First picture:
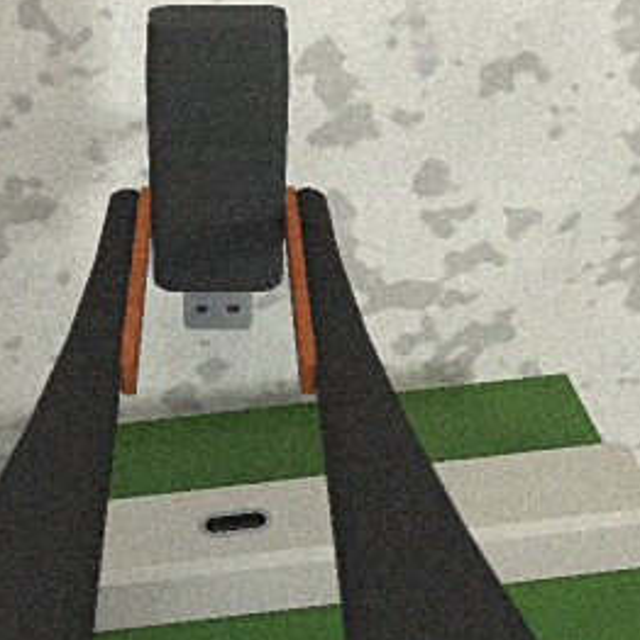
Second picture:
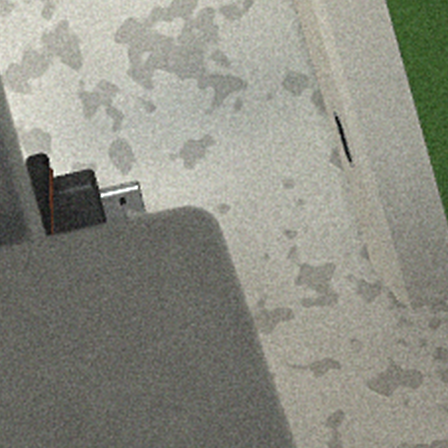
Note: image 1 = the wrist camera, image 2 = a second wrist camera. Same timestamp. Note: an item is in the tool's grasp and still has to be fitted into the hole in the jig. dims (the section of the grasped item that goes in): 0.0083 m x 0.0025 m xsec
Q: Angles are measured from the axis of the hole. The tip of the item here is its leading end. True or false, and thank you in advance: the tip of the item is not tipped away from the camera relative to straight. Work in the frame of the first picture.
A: True

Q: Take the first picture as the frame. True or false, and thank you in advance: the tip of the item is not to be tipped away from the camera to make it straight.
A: False

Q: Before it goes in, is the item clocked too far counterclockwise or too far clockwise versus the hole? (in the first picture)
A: clockwise

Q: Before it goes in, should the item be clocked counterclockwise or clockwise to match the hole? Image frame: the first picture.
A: counterclockwise

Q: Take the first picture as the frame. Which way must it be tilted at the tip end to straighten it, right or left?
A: right

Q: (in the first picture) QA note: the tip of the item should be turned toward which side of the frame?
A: Right
